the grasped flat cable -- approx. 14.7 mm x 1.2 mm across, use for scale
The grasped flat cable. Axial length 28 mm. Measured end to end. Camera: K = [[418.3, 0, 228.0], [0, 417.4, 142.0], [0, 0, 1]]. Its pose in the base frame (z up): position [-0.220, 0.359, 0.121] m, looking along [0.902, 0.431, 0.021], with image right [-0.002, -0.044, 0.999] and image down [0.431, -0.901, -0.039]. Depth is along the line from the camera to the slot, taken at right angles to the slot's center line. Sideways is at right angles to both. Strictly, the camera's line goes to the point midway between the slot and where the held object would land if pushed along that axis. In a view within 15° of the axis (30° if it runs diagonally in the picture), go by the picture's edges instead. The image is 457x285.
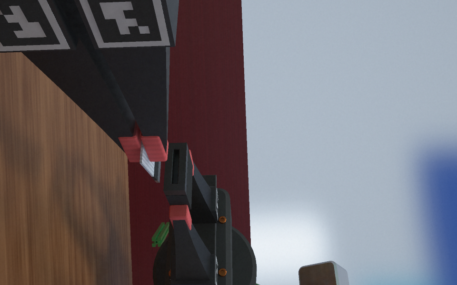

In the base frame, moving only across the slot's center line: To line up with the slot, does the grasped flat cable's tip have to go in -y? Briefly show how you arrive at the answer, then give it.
Move right ≈ 5.9 mm, along [-0.01, 0.34, 0.94]
Move away from the camera ≈ 3.1 mm, along [0.07, 0.94, -0.34]
y: 5.9 × 0.34 + 3.1 × 0.94 = 4.9 mm
So: no
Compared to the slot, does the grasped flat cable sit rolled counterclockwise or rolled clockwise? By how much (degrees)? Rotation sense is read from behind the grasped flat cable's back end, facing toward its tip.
clockwise, 1°
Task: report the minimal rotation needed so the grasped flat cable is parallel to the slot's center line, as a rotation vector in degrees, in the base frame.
[0, 1, -11]
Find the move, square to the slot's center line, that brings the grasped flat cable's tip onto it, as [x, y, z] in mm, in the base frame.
[0.1, 4.9, 4.5]
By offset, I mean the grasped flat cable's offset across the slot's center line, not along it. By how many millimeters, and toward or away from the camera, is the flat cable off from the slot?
3.1 mm toward the camera.
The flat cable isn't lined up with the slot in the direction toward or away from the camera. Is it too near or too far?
Too near
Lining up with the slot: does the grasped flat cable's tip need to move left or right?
right
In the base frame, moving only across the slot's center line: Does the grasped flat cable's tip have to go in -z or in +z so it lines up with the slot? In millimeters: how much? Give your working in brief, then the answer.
Move right ≈ 5.9 mm, along [-0.01, 0.34, 0.94]
Move away from the camera ≈ 3.1 mm, along [0.07, 0.94, -0.34]
z: 5.9 × 0.94 + 3.1 × -0.34 = 4.5 mm
So: +z, 4.5 mm
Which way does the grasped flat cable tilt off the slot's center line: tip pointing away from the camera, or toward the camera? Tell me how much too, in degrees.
away, 10°
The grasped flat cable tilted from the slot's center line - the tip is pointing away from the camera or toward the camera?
away
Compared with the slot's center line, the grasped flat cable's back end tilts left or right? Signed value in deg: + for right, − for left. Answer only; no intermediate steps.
-4
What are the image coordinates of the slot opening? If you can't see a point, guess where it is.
(175, 165)
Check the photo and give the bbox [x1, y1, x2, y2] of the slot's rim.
[171, 149, 179, 183]
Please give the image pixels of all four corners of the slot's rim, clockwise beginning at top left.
(173, 149), (179, 149), (177, 183), (171, 183)
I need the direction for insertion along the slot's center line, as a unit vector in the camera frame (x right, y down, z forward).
[0.04, 0.49, 0.87]
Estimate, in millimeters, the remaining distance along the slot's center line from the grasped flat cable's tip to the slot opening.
11.7 mm
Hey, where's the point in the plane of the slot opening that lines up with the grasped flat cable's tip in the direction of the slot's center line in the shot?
(164, 177)
